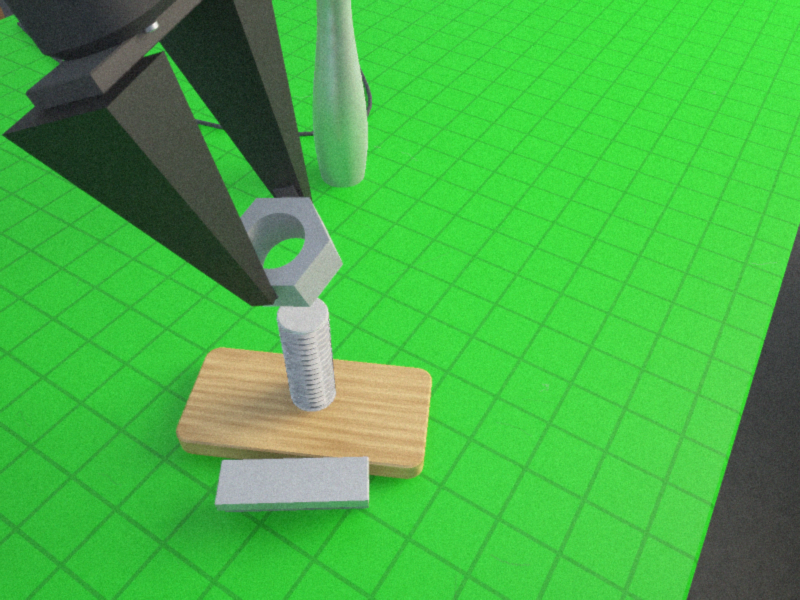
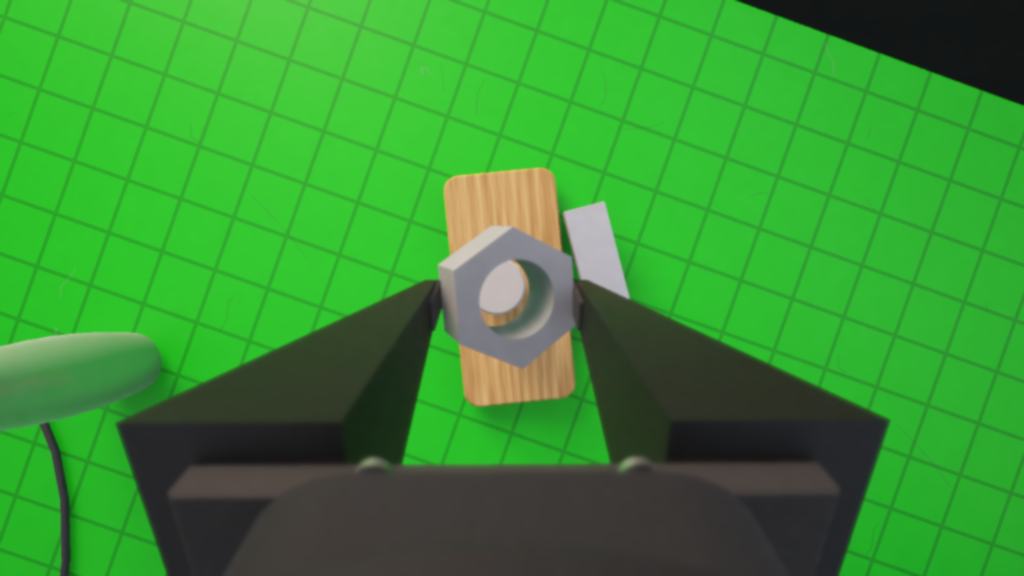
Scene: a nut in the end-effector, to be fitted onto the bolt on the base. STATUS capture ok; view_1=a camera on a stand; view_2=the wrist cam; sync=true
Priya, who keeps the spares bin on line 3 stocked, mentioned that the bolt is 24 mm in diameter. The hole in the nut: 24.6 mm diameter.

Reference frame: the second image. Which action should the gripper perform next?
Swing the nut's rear end 21 degrees left and 7 degrees toward the top of the picture, pivoting on its leading end. Move the nut 2 mm toward the top of the picture. Then slide it straight on.

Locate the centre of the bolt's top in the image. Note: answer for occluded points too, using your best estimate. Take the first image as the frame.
(302, 313)

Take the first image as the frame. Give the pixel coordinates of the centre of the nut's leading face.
(291, 264)

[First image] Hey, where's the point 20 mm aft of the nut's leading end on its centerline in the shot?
(274, 240)

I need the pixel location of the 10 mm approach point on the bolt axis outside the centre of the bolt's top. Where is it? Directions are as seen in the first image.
(300, 297)

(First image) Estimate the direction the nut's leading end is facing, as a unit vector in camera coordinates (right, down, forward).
[0.17, 0.40, 0.90]

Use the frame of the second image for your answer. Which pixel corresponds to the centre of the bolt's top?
(496, 285)

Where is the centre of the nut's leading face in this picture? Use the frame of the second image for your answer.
(495, 291)

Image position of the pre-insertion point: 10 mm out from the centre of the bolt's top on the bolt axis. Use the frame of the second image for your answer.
(496, 285)

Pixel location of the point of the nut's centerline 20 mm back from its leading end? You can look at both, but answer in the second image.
(517, 299)

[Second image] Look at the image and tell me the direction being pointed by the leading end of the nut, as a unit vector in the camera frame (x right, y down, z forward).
[-0.36, -0.12, 0.92]

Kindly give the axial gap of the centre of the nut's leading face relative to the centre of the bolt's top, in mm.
30 mm

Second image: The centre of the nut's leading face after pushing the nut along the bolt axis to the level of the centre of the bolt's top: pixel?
(497, 290)

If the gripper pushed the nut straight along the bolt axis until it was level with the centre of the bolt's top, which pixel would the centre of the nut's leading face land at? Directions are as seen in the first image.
(298, 312)
